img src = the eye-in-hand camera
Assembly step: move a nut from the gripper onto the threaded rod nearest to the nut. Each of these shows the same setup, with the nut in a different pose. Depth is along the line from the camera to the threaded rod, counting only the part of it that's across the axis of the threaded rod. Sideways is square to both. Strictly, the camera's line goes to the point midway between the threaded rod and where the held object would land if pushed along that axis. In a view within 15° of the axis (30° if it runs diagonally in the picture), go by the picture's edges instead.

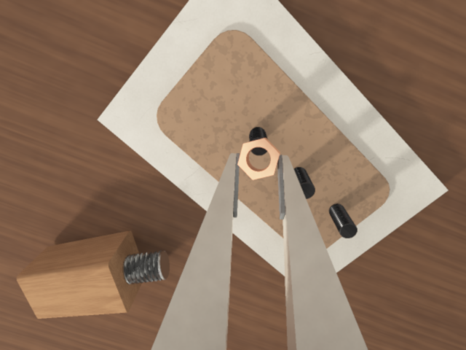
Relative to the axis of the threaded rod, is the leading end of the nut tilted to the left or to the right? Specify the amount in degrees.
7° right
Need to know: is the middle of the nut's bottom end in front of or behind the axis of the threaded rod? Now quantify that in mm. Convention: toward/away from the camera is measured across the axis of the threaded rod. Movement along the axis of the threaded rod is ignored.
0.1 mm behind
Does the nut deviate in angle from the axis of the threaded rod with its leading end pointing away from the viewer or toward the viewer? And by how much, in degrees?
14° away

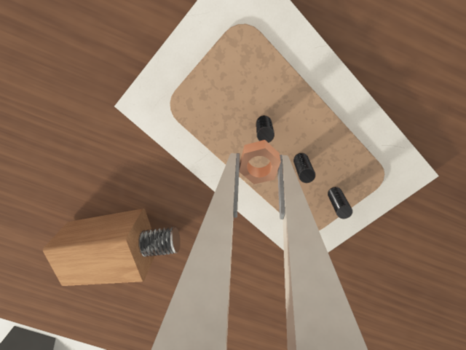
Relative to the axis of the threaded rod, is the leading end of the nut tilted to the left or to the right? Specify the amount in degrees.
1° right
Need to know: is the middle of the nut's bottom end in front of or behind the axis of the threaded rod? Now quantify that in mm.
0.8 mm in front
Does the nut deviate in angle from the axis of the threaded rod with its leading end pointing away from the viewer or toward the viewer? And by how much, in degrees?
6° toward

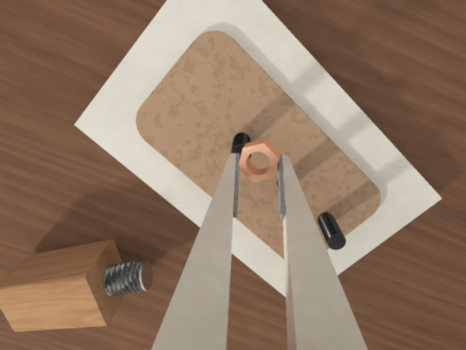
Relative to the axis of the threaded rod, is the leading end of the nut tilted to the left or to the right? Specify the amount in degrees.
10° right
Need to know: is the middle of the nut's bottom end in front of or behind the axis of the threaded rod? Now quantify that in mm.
0.2 mm in front
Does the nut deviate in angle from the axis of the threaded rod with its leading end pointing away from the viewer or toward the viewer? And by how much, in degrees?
1° away

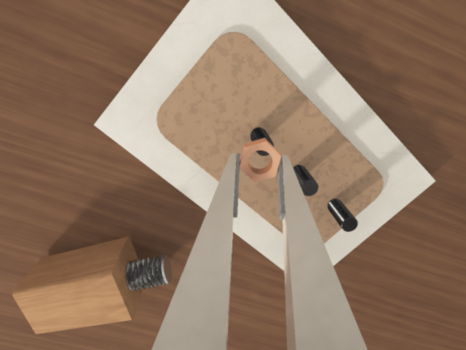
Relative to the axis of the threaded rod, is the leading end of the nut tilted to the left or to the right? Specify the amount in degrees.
2° right
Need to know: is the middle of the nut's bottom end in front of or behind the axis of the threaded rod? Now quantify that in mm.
2.6 mm in front
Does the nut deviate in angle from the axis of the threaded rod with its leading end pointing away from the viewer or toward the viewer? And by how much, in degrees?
6° away

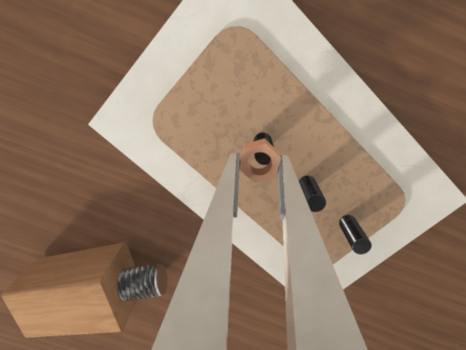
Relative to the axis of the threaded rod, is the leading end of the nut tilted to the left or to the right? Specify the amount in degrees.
0°
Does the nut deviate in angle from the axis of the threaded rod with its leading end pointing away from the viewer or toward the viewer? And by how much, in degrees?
0°
